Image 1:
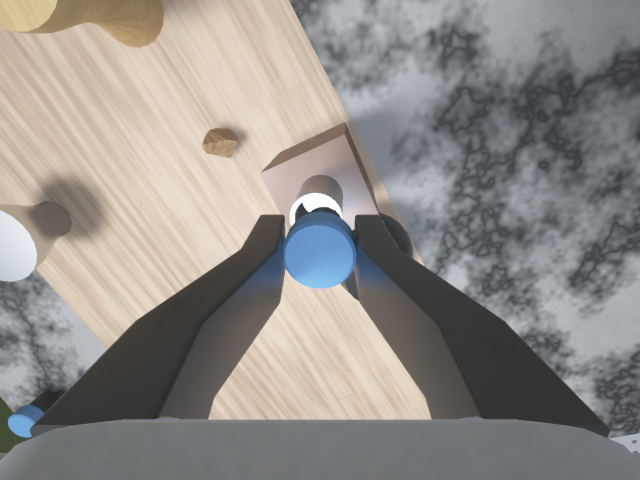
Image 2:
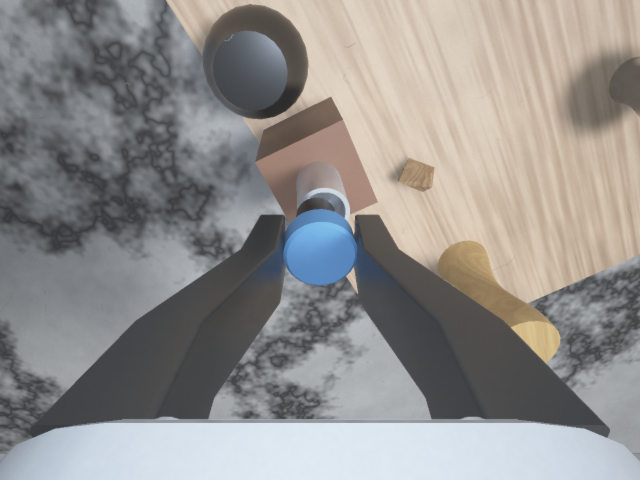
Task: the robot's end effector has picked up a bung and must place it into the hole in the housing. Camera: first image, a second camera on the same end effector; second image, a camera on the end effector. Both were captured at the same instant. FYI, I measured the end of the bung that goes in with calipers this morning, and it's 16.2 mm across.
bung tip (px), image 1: (323, 224)
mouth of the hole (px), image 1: (315, 218)
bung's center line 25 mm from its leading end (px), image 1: (319, 252)
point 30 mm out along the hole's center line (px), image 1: (308, 250)
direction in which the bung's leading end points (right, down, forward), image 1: [0.06, -0.38, 0.92]
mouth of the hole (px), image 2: (323, 212)
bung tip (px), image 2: (315, 215)
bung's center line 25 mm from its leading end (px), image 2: (320, 250)
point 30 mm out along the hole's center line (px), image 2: (330, 254)
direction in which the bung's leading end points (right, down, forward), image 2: [-0.06, -0.49, 0.87]
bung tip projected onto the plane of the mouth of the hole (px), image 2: (315, 210)
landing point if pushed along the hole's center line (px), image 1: (324, 221)
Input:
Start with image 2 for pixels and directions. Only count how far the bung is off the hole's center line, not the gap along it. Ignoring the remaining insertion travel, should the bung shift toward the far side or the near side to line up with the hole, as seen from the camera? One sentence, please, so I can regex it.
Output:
It should shift toward the far side.
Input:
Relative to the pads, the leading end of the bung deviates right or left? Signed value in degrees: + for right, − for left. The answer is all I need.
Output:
-4
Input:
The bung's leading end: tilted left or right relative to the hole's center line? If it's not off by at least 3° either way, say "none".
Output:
none
